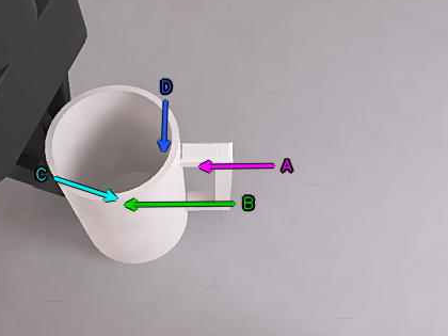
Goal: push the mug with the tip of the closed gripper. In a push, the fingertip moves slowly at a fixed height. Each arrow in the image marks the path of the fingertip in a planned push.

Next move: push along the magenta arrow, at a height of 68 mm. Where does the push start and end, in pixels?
From [273, 165] to [201, 166]

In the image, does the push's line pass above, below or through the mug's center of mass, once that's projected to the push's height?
Through it

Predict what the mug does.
It slides along with almost no turn.
